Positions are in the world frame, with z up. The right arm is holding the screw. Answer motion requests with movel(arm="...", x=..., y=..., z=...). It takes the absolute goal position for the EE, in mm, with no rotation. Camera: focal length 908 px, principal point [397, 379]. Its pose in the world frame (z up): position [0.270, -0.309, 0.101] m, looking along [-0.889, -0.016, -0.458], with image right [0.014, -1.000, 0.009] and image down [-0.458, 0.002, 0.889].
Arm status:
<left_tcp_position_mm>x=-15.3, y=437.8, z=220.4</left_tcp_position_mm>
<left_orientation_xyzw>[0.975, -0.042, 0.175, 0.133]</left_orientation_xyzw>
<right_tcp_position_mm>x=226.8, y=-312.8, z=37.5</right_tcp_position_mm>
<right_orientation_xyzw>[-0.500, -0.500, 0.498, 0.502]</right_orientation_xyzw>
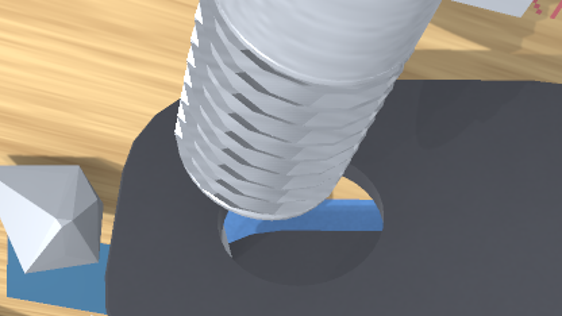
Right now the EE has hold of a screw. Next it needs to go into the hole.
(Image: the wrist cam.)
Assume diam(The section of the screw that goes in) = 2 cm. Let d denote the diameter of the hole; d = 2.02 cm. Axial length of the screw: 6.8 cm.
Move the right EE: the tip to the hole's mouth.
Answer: movel(arm="right", x=218.2, y=-316.8, z=41.1)
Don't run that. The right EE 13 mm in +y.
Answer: movel(arm="right", x=226.8, y=-299.8, z=37.5)
